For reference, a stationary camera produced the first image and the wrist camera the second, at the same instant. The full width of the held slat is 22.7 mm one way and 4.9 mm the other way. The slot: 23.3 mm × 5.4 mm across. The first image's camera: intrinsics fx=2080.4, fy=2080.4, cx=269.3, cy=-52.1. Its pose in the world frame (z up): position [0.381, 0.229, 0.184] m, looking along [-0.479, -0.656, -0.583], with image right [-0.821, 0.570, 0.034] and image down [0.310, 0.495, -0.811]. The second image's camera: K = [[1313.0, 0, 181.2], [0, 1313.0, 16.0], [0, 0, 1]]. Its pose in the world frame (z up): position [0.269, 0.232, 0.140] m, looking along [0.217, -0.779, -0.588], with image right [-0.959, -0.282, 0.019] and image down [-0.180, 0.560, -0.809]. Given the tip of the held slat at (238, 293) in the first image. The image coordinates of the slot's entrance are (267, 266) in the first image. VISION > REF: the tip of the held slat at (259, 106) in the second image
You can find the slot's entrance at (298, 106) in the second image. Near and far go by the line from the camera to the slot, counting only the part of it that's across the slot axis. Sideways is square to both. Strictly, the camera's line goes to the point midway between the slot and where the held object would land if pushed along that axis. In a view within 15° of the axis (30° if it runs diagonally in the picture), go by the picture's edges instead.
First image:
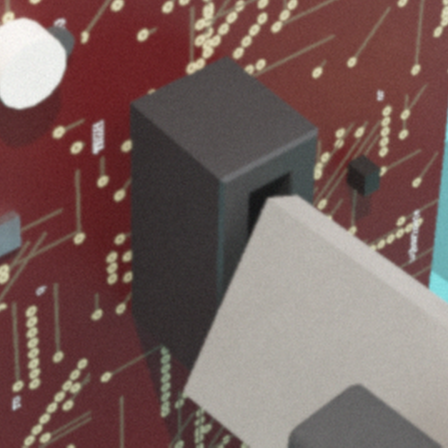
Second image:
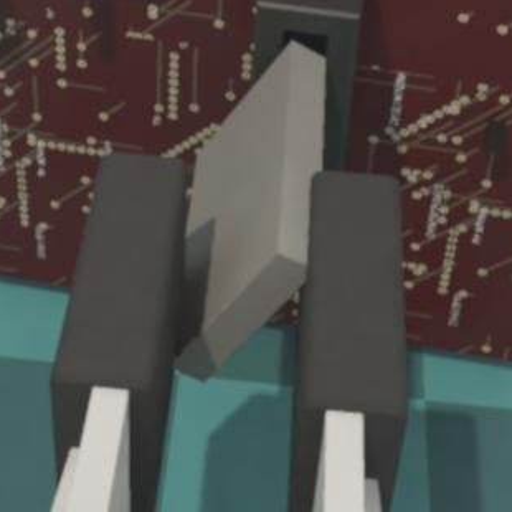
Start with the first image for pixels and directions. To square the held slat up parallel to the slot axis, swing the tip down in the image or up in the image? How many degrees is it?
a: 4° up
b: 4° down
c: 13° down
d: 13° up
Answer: a

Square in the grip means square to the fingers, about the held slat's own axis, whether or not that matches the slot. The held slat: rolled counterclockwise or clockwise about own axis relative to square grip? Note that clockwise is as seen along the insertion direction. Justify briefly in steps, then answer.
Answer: Across its tip, its midline runs from (197, 388) to (281, 195)
Square in the fingers, that would run from (235, 370) to (242, 211)
So it's rolled about 29° clockwise
Answer: Clockwise

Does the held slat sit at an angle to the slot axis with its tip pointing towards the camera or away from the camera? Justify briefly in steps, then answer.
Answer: If it were straight, the held slat would be seen about 58° from end-on
It's seen about 61° from end-on
Its rear end leans 61 - 58 = 3° away from the camera, so its tip points towards the camera
Answer: Towards

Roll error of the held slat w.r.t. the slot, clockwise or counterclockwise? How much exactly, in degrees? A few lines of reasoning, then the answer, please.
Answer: Across its tip, its midline runs from (197, 388) to (281, 195)
Matched to the slot, that would run from (235, 370) to (242, 211)
So it's rolled about 29° clockwise
Answer: 29° clockwise

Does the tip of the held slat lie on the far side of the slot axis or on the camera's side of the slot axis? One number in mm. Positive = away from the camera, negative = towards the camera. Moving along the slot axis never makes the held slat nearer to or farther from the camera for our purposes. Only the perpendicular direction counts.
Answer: -3.0

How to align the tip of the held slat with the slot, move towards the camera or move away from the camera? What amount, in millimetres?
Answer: 3.0 mm away
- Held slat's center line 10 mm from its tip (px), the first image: (309, 347)
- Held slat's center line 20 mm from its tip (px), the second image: (248, 219)
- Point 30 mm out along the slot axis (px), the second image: (263, 279)
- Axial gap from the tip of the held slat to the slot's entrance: 1.4 mm
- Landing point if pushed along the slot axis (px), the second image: (261, 99)
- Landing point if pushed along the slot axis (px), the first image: (230, 285)

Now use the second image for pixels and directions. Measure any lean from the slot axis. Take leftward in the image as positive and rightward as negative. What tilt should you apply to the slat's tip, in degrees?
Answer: -5°

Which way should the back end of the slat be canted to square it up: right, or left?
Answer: It should be canted left.
